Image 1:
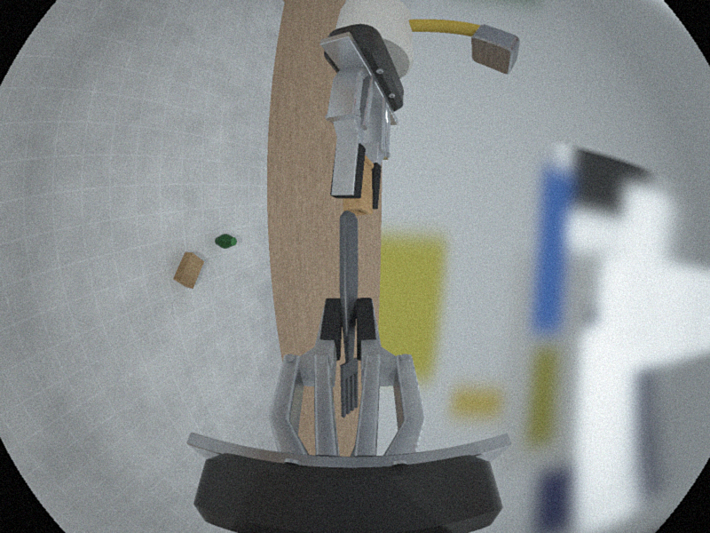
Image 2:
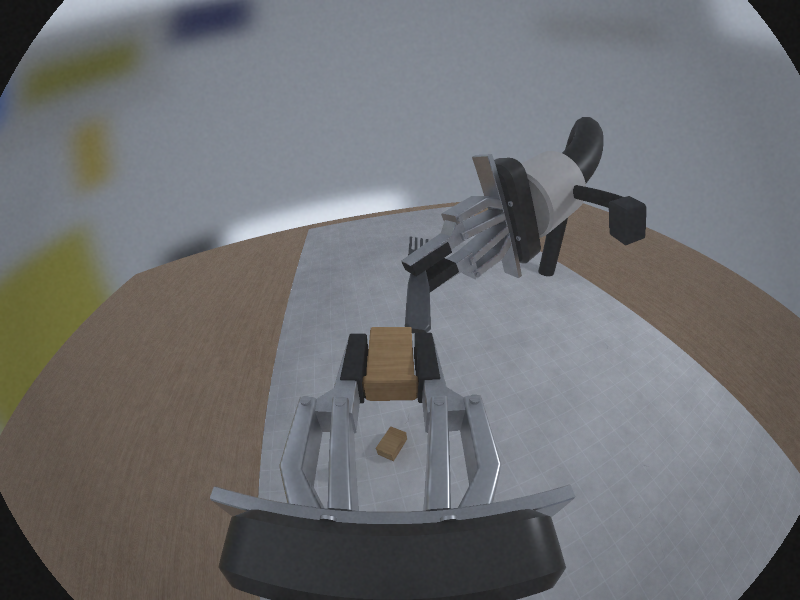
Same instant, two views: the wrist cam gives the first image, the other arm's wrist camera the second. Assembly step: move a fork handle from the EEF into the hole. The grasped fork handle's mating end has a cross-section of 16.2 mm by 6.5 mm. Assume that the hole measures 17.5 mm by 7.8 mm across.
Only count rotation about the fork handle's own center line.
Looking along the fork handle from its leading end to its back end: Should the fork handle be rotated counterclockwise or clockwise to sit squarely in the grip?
counterclockwise
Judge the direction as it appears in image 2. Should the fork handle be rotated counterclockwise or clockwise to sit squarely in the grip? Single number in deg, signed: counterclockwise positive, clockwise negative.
+30
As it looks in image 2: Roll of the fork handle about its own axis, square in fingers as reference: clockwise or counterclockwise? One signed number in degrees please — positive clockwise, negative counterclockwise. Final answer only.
+30
